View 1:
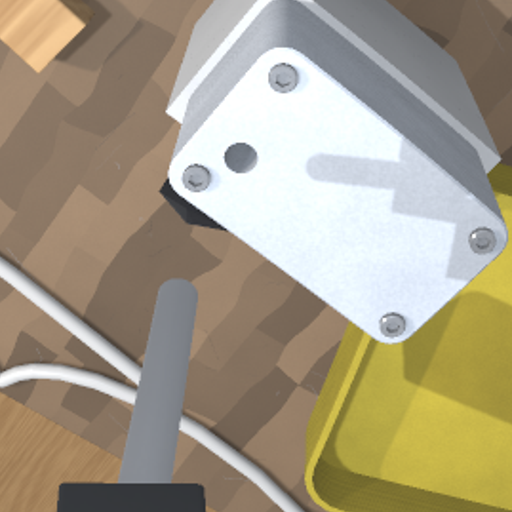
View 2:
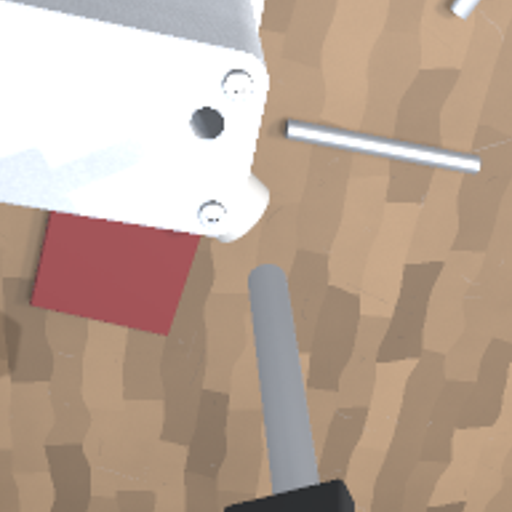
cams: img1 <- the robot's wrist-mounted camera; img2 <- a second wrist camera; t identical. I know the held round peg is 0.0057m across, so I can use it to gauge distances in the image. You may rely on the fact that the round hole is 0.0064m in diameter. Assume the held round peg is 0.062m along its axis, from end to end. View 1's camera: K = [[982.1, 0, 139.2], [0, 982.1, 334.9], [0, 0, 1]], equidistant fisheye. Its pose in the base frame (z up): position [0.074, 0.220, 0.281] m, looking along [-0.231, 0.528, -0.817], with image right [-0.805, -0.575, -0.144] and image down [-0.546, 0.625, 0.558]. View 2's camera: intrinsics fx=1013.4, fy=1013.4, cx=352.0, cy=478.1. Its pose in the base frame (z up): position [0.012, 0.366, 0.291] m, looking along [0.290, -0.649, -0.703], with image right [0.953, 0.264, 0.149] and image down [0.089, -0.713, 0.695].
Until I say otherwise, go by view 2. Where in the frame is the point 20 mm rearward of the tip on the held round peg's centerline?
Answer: (279, 367)
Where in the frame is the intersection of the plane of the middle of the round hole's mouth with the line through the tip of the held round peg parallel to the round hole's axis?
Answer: (241, 118)
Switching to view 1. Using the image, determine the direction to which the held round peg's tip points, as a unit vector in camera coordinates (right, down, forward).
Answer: [0.12, -0.53, 0.84]
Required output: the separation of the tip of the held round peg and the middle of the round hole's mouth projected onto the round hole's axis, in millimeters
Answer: 52.9
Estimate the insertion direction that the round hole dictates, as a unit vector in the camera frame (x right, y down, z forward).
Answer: [0.14, -0.56, 0.82]
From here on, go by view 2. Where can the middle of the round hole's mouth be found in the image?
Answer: (207, 123)
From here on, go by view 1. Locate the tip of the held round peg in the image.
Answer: (178, 294)
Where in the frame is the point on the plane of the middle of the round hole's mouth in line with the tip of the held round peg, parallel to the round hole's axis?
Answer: (209, 147)
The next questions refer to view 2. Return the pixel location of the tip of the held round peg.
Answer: (266, 278)
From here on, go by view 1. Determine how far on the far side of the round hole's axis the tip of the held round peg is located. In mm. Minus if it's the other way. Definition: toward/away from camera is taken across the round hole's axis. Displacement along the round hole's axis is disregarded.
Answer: -1.0
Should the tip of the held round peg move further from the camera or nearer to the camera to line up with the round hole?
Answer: further
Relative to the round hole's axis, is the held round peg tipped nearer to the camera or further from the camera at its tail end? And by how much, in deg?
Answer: 2.0° nearer
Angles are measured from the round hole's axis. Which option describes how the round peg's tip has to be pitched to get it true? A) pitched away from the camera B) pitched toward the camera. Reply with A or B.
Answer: B
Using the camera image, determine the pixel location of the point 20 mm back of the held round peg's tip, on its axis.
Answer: (164, 374)
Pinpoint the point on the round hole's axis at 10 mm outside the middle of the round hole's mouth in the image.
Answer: (237, 180)
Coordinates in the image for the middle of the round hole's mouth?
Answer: (240, 158)
